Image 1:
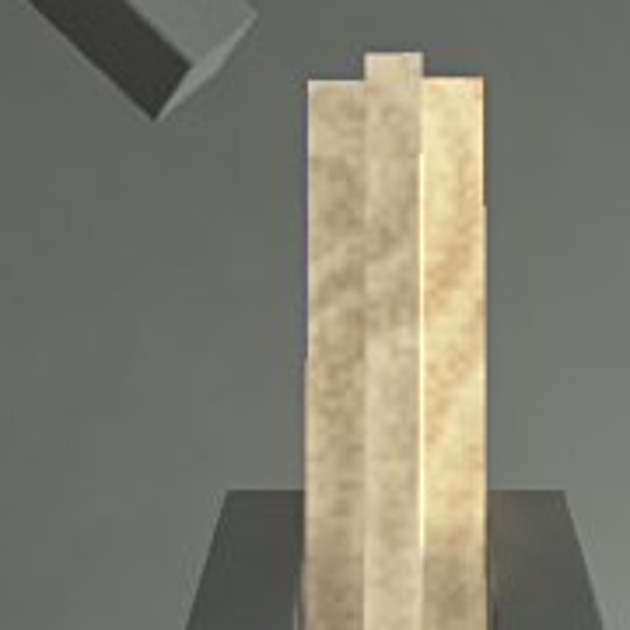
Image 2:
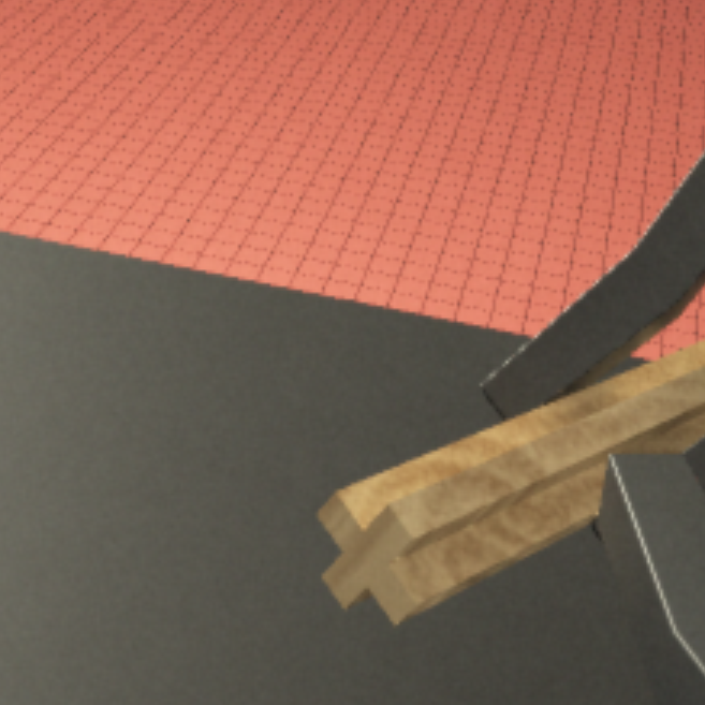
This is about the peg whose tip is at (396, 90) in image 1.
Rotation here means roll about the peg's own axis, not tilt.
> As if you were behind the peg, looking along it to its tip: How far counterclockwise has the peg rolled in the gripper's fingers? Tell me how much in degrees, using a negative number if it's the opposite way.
+2

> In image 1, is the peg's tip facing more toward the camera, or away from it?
Away
